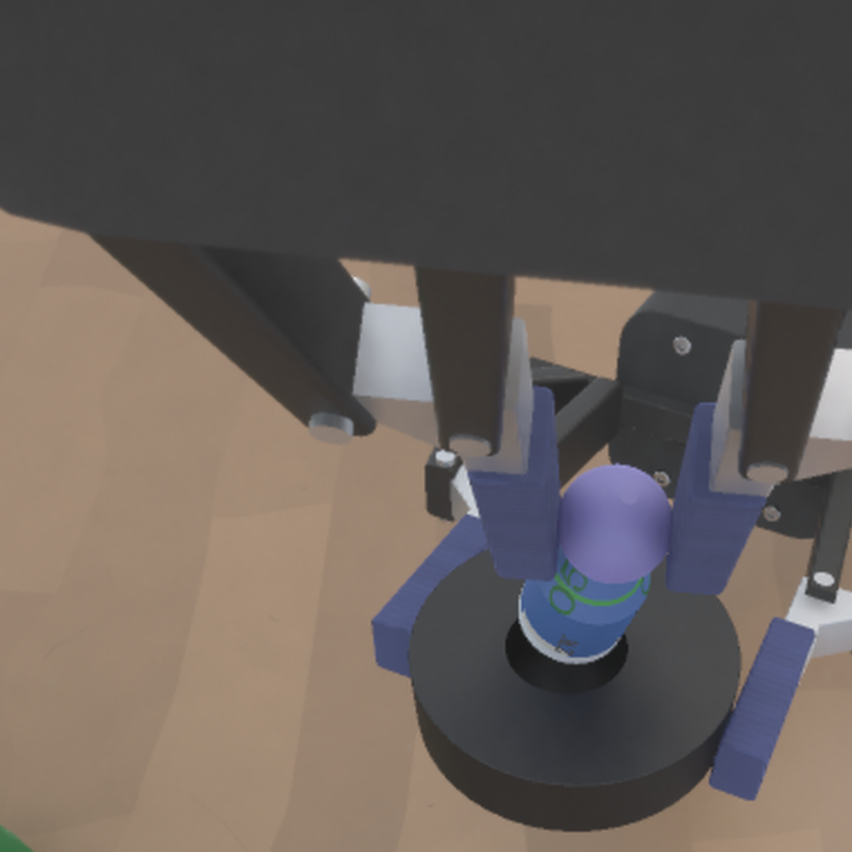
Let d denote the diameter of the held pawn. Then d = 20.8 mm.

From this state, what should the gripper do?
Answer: Tilt the held pawn's rear end 9.7 degrees left and 19.4 degrees farther from the camera, pivoting on its leading end. Move the held pawn 4.7 mm closer to the camera. Then guide it straight in.

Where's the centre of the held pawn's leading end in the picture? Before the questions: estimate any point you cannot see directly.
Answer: (571, 613)

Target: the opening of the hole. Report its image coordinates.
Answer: (566, 645)

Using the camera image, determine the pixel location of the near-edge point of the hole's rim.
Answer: (565, 694)

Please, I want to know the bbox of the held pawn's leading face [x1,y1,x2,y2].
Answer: [520, 567, 621, 661]

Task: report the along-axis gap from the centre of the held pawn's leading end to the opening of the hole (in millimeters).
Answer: 4.0

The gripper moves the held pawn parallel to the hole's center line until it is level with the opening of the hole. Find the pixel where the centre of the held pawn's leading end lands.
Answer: (571, 627)
